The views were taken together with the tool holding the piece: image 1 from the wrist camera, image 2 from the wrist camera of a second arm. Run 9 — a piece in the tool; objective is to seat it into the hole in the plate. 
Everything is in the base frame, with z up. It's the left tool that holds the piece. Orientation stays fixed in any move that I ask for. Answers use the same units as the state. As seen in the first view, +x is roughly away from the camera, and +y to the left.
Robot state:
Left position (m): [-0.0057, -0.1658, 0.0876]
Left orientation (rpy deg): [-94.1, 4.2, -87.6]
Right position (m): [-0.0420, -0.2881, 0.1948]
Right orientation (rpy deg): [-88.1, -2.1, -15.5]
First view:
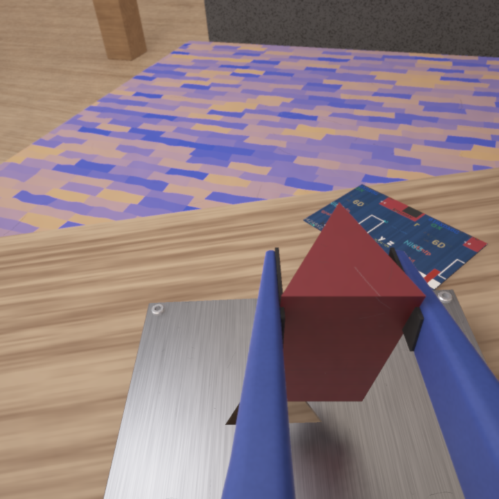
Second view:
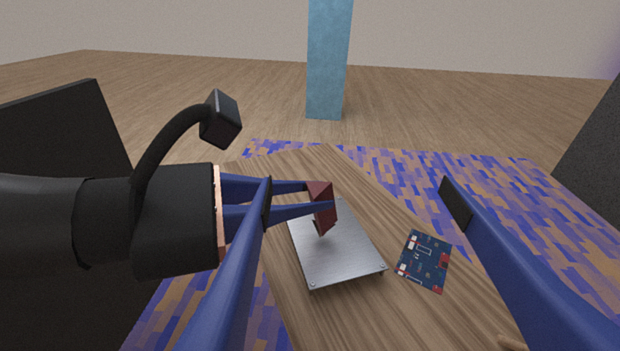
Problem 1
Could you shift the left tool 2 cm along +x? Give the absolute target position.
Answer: [0.0143, -0.1658, 0.0876]
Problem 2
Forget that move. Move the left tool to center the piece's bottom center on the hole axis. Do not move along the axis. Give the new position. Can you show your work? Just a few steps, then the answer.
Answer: Now at [-0.0057, -0.1658, 0.0876]
Move by [0.0029, 0.0145, 0.0000]
x: -0.0057 + 0.0029 = -0.0028
y: -0.1658 + 0.0145 = -0.1513
z: 0.0876 + 0.0000 = 0.0876
=> [-0.0028, -0.1513, 0.0876]
